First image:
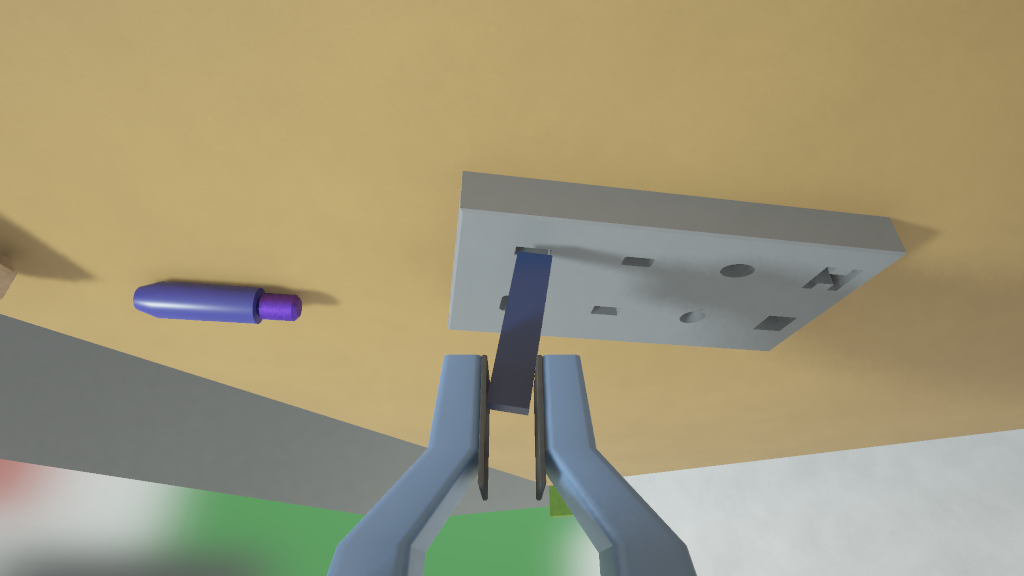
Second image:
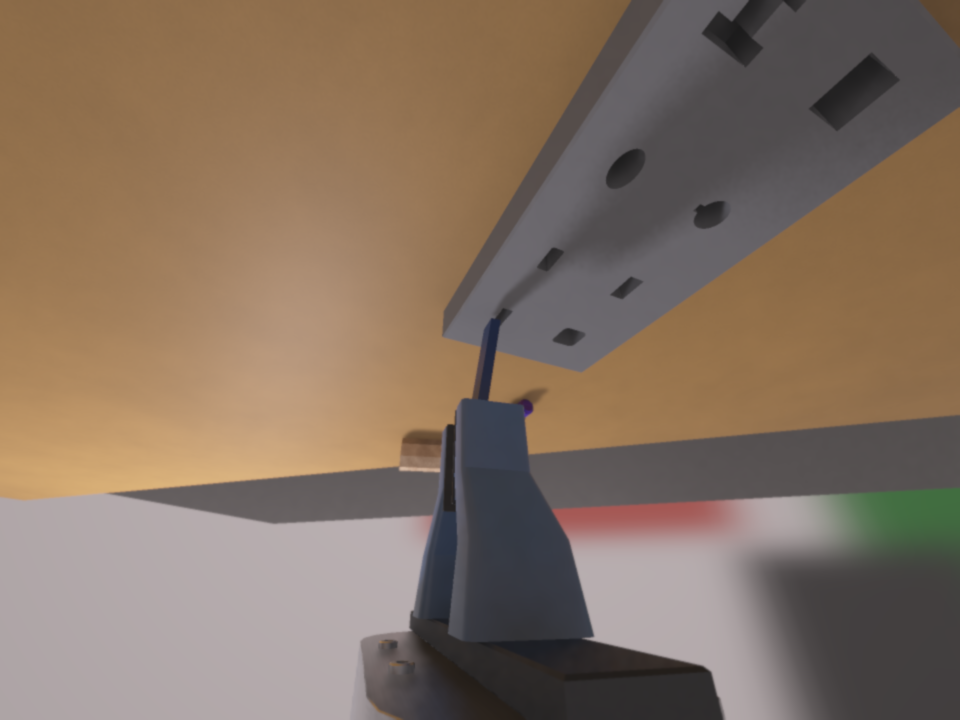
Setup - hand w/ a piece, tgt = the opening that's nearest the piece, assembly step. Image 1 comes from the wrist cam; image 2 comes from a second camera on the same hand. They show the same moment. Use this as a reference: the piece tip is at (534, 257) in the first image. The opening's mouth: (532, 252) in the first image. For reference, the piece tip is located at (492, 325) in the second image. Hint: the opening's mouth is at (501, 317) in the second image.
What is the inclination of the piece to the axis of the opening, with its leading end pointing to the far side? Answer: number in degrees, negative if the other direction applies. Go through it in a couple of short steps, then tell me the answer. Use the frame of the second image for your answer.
Leading end at (492, 325)
20 mm back along its center line: (483, 376)
If it were straight, that would be at (493, 373)
The difference has a component of 3.3 px to the far side
At about 1.45 px/mm, that's 3.3 / 1.45 = 2.3 mm
Its tail end leans asin(2.3 / 20) = 7° that way, so its leading end points to the near side
So: -7
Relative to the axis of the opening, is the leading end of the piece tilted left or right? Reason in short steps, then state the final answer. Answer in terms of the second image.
Leading end at (492, 325)
20 mm back along its center line: (483, 376)
If it were straight, that would be at (493, 373)
The difference has a component of 9.7 px left
At about 2.99 px/mm, that's 9.7 / 2.99 = 3.2 mm
Its tail end leans asin(3.2 / 20) = 9° that way, so its leading end points right
So: right
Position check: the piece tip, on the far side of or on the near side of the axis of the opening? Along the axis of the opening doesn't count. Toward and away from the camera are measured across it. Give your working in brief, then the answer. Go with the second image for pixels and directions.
The second image: leading end at (492, 325), opening at (501, 317)
The first image: leading end at (534, 257), opening at (532, 252)
Let g be the gap along the axis, d the offset away from the second image's camera, and s the offset to the right in the second image
s ≈ -3.6 mm
In the second image it looks 2.4 mm out along the axis: 0.79 g + 0.61 d + 0.01 s = 2.4
In the first image it looks 0.5 mm across the axis (right is positive): -0.96 d + 0.28 s = 0.5
Solving: g = 4.3 mm, d = -1.6 mm
So: near side
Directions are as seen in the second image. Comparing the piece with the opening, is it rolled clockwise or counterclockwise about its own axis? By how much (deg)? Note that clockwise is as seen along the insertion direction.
counterclockwise, 9°
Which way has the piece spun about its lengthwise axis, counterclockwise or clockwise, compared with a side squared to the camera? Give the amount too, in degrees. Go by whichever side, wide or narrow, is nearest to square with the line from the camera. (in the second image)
clockwise, 13°
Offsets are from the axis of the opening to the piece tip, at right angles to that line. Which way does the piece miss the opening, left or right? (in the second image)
left
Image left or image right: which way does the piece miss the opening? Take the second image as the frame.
Image left
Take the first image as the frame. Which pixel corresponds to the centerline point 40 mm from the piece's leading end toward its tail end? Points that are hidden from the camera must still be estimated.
(511, 388)
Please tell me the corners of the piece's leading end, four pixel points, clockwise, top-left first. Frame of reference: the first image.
(517, 250), (552, 255), (551, 263), (517, 259)
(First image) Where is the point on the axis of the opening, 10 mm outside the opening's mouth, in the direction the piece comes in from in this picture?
(533, 282)
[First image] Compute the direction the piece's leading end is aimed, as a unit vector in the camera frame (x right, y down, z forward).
[0.16, -0.78, 0.61]
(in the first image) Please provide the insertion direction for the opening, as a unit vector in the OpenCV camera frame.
[0.00, -0.85, 0.52]
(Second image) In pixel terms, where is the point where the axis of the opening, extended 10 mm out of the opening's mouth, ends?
(502, 340)
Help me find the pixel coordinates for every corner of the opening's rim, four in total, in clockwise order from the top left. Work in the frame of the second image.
(503, 308), (513, 311), (500, 326), (490, 323)
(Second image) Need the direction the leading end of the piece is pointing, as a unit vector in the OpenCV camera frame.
[0.15, -0.90, 0.40]
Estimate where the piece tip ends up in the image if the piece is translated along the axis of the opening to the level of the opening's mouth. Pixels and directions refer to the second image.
(491, 315)
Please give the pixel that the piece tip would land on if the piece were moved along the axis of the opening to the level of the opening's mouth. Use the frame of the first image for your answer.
(534, 244)
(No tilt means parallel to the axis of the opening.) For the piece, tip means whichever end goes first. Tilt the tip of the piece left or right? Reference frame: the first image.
Left
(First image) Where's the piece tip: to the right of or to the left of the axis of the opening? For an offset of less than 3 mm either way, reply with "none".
none
